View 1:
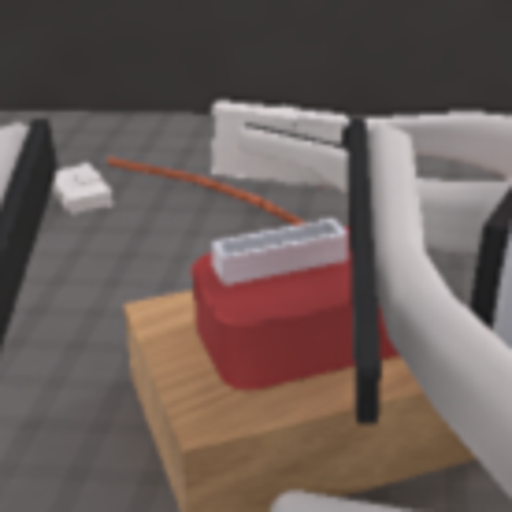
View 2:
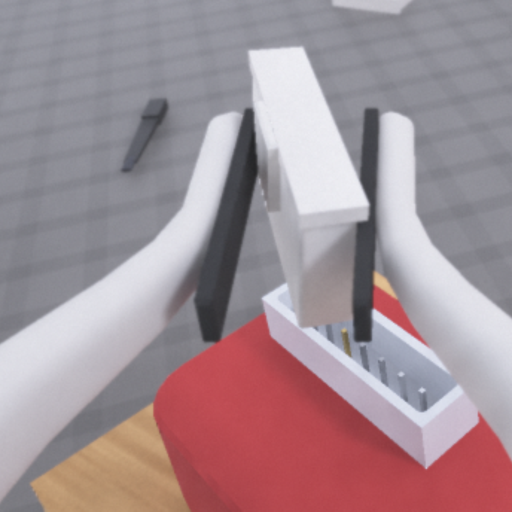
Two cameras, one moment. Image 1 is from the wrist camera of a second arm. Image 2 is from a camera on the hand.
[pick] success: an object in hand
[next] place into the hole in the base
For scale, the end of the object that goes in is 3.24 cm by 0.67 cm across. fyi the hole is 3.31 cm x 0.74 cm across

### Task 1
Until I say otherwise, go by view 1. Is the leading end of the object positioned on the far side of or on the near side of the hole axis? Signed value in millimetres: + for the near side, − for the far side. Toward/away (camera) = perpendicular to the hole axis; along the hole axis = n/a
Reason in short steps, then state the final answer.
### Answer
View 1: bottom at [274, 178], hole at [280, 237]
View 2: bottom at [299, 234], hole at [361, 337]
Let g be the gap along the axis, d the offset away from view 1's camera, and s the offset to the right in view 1
s ≈ -0.8 mm
In view 1 it looks 15.8 mm out along the axis: 0.89 g + 0.46 d = 15.8
In view 2 it looks -5.8 mm across the axis (right is positive): 0.96 d + 0.29 s = -5.8
Solving: g = 20.8 mm, d = -5.8 mm
Final answer: +5.8

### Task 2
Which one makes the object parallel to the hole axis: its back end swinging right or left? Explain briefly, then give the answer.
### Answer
Bottom at [274, 178]
10 mm back along its center line: [277, 141]
If it were straight, that would be at [272, 143]
The difference has a component of 4.6 px right
At about 3.83 px/mm, that's 4.6 / 3.83 = 1.2 mm
Its back end leans asin(1.2 / 10) = 7° that way, so its bottom points left
Final answer: left

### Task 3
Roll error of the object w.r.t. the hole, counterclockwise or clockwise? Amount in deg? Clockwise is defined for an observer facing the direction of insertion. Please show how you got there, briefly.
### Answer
Across its bottom, its midline runs from [213, 171] to [335, 184]
Matched to the hole, that would run from [215, 179] to [331, 176]
So it's rolled about 26° clockwise
Final answer: 26 deg clockwise

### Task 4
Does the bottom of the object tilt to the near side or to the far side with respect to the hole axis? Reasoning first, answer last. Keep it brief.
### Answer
If it were straight, the object would be seen about 66° from end-on
It's seen about 73° from end-on
Its back end leans 73 - 66 = 7° to the far side, so its bottom points to the near side
Final answer: near side

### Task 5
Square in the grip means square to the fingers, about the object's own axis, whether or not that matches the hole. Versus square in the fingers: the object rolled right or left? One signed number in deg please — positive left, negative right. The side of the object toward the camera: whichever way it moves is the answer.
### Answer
-17
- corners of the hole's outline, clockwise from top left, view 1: [218, 243], [330, 221], [340, 232], [226, 254]
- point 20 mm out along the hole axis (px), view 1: [277, 172]
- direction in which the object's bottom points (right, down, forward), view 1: [-0.09, 0.96, 0.28]
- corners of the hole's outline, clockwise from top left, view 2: [274, 297], [312, 274], [461, 382], [421, 414]
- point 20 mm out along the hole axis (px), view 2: [344, 228]
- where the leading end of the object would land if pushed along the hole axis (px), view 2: [321, 348]
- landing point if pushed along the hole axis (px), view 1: [277, 247]

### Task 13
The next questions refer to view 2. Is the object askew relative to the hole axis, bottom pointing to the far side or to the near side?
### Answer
far side
